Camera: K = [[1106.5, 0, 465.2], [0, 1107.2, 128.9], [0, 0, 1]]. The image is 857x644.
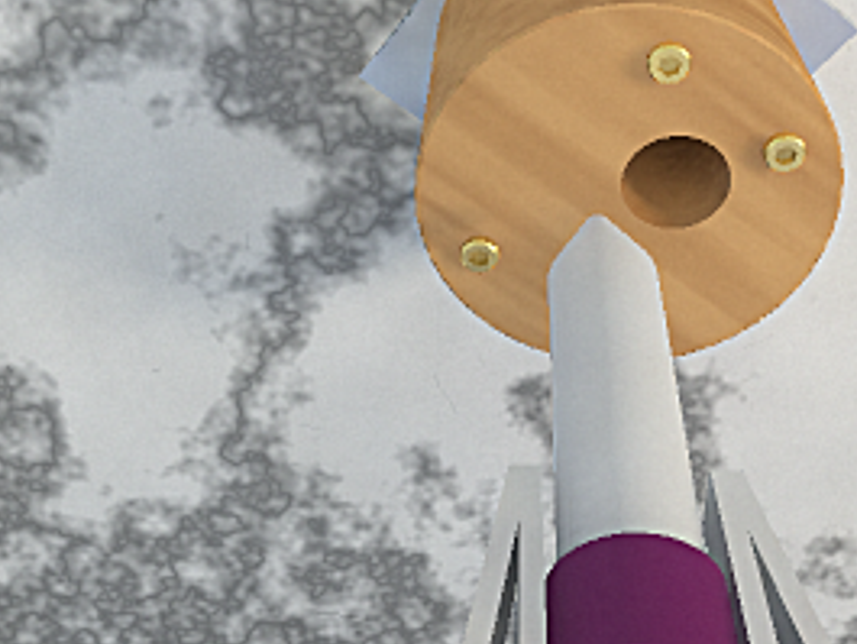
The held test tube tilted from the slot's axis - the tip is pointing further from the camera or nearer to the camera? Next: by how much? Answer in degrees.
0°
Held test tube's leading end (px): (597, 225)
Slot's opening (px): (675, 183)
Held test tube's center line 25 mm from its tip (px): (609, 348)
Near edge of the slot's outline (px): (669, 136)
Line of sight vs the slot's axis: 33°
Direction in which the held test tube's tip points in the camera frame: [0.05, -0.49, 0.87]
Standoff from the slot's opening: 8.4 mm
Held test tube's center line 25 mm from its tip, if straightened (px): (610, 348)
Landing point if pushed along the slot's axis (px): (593, 191)
